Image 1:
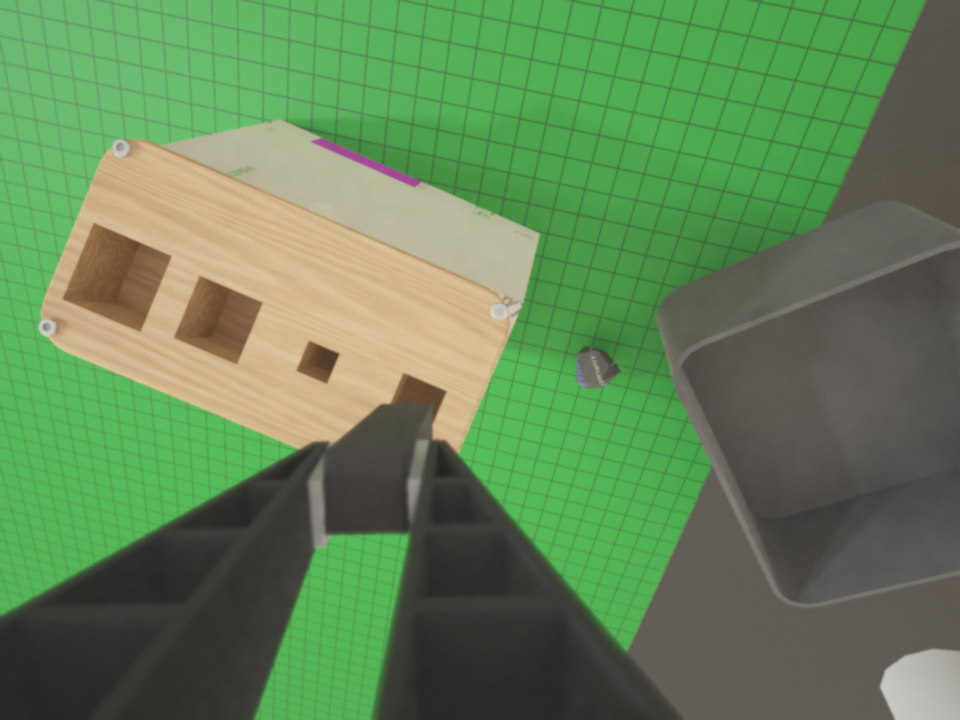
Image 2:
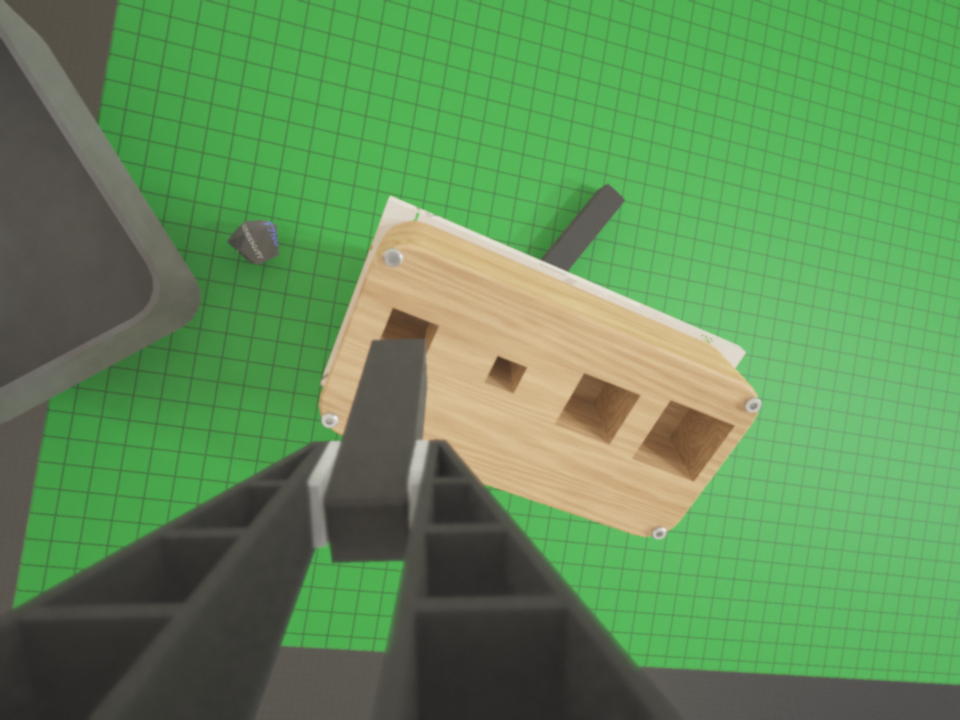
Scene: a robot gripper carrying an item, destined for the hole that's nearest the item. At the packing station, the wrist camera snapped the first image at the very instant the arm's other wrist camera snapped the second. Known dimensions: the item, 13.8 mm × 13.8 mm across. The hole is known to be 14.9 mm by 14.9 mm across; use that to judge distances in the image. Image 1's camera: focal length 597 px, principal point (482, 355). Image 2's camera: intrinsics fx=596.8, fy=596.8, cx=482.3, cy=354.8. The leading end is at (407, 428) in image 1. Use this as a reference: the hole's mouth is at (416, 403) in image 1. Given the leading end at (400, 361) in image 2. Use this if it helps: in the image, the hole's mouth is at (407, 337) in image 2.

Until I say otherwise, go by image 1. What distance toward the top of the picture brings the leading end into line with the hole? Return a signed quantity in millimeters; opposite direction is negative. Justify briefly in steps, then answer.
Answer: Leading end at (407, 428), hole at (416, 403)
Gap along the axis ≈ 24.0 mm
Pushed straight in, it lands at (415, 415)
Its miss has a component of 12.1 px toward the bottom of the picture
Scale that way ≈ 3.19 px/mm
Offset = 12.1 / 3.19 = 3.8 mm
Answer: 3.8

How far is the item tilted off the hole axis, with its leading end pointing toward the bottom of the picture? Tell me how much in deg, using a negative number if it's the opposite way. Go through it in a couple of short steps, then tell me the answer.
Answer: Leading end at (407, 428)
50 mm back along its center line: (379, 472)
If it were straight, that would be at (381, 470)
The difference has a component of 1.8 px toward the bottom of the picture
At about 5.28 px/mm, that's 1.8 / 5.28 = 0.3 mm
Its back end leans asin(0.3 / 50) = 0° that way
Answer: 0

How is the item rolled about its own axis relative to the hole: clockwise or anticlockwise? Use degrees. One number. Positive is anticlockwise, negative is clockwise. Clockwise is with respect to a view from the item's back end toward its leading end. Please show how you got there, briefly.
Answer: Across its leading end, its midline runs from (385, 428) to (429, 427)
Matched to the hole, that would run from (386, 419) to (428, 436)
So it's rolled about 24° anticlockwise
Answer: 24
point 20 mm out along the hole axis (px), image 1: (410, 412)
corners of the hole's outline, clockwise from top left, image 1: (403, 372), (447, 391), (428, 434), (384, 416)
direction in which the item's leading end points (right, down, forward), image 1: [-0.02, -0.05, 1.00]
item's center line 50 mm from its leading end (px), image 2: (378, 479)
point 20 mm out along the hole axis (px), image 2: (401, 367)
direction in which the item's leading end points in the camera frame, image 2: [-0.04, -0.43, 0.90]
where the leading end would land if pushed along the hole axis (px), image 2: (408, 325)

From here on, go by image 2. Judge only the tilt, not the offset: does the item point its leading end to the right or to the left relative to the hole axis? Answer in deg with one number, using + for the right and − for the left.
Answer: -1
